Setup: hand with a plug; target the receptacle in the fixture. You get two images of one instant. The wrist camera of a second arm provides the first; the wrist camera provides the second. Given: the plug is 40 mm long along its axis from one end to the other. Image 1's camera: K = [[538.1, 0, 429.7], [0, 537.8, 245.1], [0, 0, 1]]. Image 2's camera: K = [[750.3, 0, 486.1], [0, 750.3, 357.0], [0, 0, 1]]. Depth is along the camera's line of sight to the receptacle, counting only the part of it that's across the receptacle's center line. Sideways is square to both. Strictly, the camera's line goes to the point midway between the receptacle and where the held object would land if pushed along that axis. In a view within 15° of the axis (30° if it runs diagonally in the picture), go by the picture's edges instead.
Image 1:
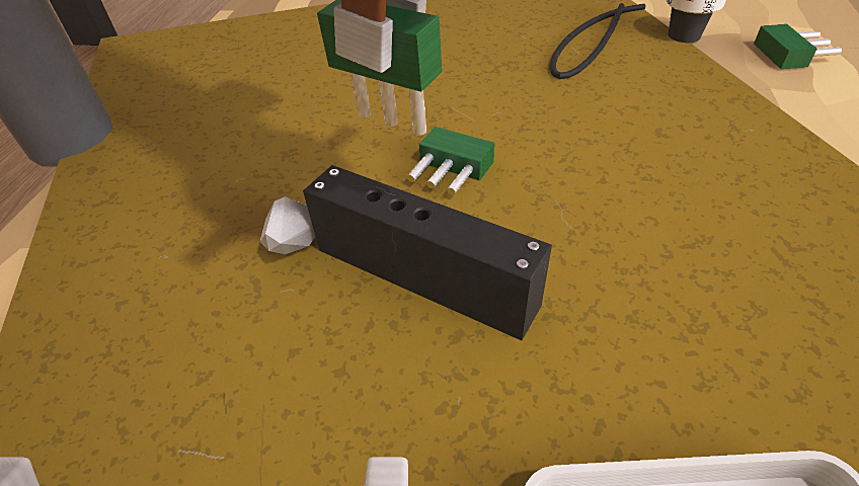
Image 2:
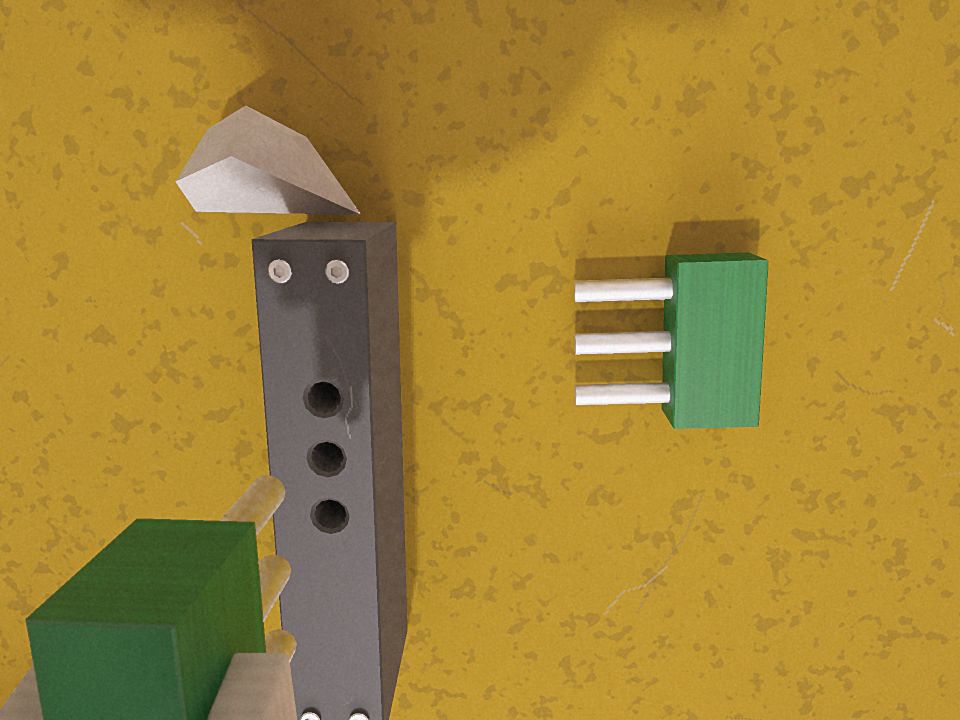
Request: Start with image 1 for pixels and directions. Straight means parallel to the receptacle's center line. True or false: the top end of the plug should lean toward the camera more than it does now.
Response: False
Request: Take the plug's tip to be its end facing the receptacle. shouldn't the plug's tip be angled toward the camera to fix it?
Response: yes
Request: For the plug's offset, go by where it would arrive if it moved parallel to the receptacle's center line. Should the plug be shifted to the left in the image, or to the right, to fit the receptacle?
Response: It should be shifted to the left.
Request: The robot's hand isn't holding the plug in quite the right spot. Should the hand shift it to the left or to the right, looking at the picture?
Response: It should shift it to the left.
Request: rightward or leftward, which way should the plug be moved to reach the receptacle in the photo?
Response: leftward
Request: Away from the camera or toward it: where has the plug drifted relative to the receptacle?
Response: Away from it
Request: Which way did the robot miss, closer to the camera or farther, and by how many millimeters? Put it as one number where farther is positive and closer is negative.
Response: +0.9 mm
